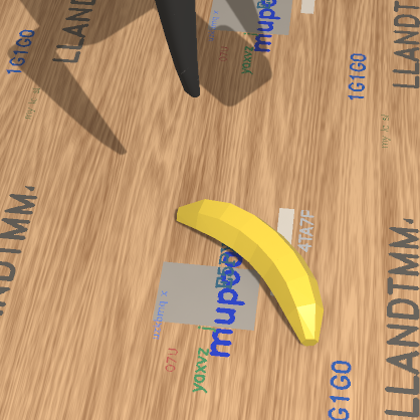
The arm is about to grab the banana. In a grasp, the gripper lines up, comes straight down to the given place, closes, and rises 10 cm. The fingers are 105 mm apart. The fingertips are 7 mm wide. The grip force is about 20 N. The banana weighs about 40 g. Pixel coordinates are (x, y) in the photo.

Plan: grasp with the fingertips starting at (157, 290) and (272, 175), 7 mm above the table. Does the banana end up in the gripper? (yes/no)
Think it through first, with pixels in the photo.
Way in: clear.
The fingers overlap it by 15 mm from their tips.
Width at the pads: 26 mm
Once gripped, the pads press on it about 10° from head-on.
Weight: about 40 g
Center of mass: (260, 254), 31 mm horizontally from the middle of where it's gripped
The pads can hold that.
Answer: yes
